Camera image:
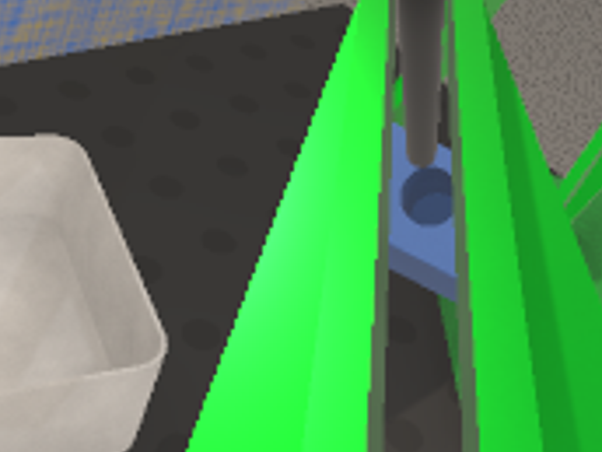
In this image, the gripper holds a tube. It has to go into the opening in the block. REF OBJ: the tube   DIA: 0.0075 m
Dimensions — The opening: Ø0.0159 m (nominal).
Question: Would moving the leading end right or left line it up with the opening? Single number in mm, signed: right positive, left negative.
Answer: 1
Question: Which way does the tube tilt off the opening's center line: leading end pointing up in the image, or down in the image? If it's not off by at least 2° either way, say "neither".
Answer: up
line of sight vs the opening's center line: 14°
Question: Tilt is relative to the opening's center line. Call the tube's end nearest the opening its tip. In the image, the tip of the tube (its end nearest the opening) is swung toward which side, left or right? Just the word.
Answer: left
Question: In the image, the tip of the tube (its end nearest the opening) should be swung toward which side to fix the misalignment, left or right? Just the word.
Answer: right
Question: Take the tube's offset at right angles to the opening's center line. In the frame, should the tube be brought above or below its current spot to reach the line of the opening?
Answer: Below
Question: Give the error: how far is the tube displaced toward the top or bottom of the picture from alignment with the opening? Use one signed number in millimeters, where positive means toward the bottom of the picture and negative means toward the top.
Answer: -5 mm
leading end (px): (421, 152)
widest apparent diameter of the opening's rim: 61 px
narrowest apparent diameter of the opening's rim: 59 px
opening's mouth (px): (430, 196)
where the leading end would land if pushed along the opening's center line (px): (427, 175)
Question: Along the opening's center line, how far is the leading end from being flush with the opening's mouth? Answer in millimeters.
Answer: Can't tell exactly from nearly end-on: roughly 15 to 46 mm. A side view would settle it.
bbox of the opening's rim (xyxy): [400, 166, 459, 226]
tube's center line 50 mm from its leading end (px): (421, 103)
